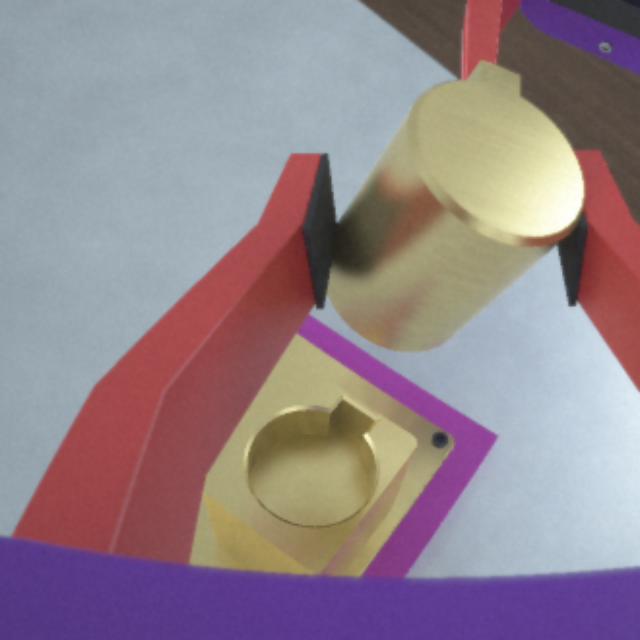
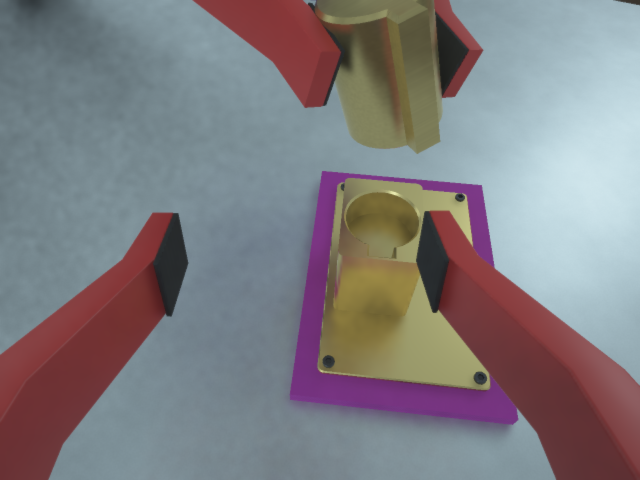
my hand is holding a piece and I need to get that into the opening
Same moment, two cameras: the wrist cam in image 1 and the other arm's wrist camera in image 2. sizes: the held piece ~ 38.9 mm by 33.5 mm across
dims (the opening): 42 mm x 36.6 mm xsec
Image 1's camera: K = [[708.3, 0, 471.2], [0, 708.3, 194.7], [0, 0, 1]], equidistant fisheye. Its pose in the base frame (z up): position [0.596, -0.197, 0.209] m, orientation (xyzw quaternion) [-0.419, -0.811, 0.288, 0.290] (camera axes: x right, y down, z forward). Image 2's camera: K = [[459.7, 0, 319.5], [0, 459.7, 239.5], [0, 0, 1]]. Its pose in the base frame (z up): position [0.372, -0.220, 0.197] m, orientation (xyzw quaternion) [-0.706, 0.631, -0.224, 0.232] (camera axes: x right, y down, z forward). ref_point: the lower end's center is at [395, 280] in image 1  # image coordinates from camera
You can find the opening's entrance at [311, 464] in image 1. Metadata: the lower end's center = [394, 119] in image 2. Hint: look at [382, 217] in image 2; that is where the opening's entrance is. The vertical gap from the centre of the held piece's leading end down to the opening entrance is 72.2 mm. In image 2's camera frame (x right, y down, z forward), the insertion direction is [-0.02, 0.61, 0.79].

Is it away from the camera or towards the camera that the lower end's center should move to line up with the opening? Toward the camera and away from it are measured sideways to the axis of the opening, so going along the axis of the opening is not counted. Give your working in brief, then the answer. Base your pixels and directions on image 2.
Image 2: lower end at [394, 119], opening at [382, 217]
Image 1: lower end at [395, 280], opening at [311, 464]
Let g be the gap along the axis, d the offset away from image 2's camera, and s the offset to the right in image 2
s ≈ -3.0 mm
In image 2 it looks 34.9 mm out along the axis: 0.66 g + 0.75 d + 0.01 s = 34.9
In image 1 it looks 40.0 mm out along the axis: 0.41 g - 0.72 d + 0.56 s = 40.0
Solving: g = 72.1 mm, d = -16.8 mm
Final answer: away
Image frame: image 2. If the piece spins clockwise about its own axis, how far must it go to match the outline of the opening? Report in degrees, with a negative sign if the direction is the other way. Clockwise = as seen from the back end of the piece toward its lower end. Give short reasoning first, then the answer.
Across its lower end, its midline runs from [356, 139] to [431, 99]
Matched to the opening, that would run from [351, 125] to [439, 112]
So it's rolled about 31° counterclockwise
Final answer: 31
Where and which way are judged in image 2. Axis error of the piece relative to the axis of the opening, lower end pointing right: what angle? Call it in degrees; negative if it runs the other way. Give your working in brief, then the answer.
Lower end at [394, 119]
30 mm back along its center line: [379, 39]
If it were straight, that would be at [409, 37]
The difference has a component of 28.5 px left
At about 3.3 px/mm, that's 28.5 / 3.3 = 8.6 mm
Its back end leans asin(8.6 / 30) = 17° that way, so its lower end points right
Final answer: 17
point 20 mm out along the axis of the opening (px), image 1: [315, 433]
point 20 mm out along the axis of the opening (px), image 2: [388, 189]
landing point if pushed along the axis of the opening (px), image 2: [371, 242]
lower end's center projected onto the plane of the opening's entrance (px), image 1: [359, 434]
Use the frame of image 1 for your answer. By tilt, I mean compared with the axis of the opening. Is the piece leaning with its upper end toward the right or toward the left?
Its upper end is leaning toward the right.
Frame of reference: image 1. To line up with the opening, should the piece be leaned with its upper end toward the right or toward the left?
Its upper end should be leaned toward the left.
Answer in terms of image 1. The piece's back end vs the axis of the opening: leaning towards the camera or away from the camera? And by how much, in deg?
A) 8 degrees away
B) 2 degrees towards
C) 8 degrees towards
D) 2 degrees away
C
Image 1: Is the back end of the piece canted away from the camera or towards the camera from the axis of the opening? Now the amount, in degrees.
8 degrees towards
